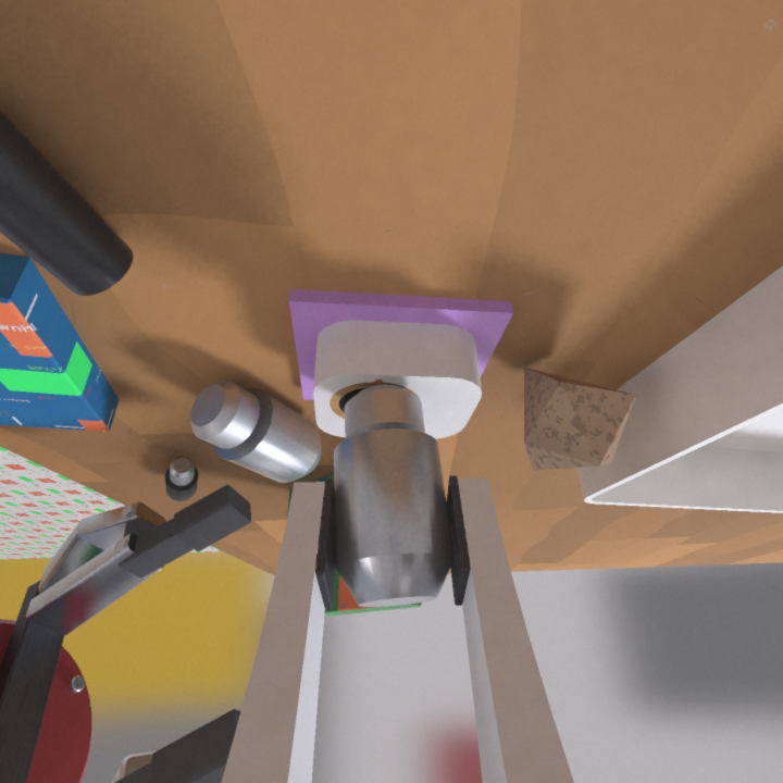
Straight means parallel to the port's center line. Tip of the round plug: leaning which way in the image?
Left
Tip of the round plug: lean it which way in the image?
Right
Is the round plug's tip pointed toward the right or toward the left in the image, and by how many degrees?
Toward the left, 3°
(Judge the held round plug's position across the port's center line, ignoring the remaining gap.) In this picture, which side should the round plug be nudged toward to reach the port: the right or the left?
It should be nudged toward the left.
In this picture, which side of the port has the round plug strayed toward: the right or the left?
It has strayed toward the right.
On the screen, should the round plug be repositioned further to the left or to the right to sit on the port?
It should be repositioned further to the left.
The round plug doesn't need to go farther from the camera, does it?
Yes, it does.
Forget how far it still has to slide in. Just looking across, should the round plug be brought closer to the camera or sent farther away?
farther away
